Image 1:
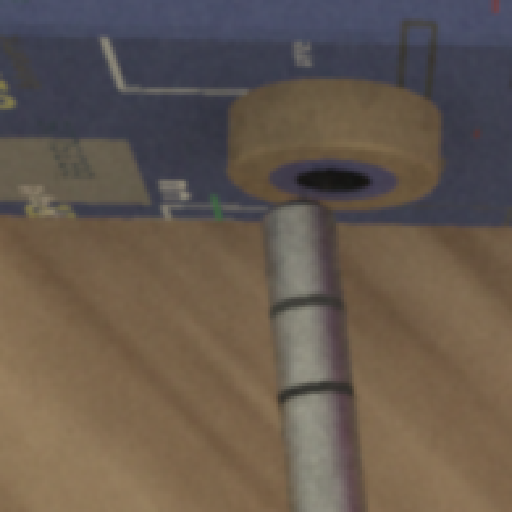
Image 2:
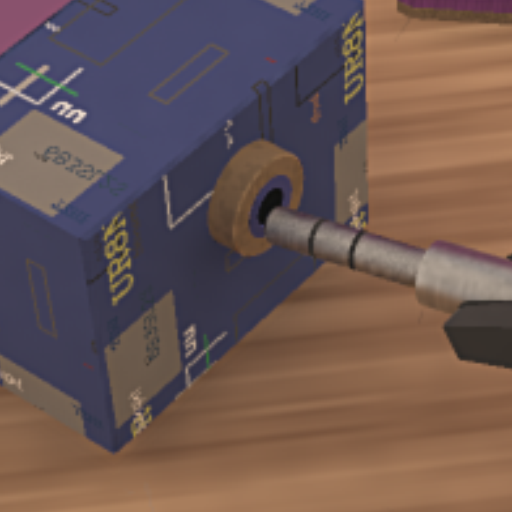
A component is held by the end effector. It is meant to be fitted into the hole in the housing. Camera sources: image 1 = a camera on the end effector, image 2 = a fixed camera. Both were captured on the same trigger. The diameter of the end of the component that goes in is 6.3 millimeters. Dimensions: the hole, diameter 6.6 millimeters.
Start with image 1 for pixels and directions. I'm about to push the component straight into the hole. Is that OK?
Not yet. Swing the component's tail end 7 degrees to the left and 6 degrees further from the camera, pivoting on its tip. Shift the component 0.30 cm to the right. Then guide it straight in.
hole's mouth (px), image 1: (333, 180)
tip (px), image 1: (296, 209)
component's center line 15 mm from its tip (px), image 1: (314, 376)
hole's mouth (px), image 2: (270, 206)
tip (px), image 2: (271, 223)
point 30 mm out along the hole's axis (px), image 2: (417, 284)
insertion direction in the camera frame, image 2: [-0.77, -0.49, 0.41]
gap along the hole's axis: 0.27 cm
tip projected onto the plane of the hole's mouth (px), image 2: (258, 216)
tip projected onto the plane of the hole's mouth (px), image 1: (297, 179)
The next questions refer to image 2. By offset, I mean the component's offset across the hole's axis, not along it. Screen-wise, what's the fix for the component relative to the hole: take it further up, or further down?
Take it further up on the screen.
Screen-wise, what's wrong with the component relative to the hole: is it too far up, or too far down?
It's too far down on the screen.
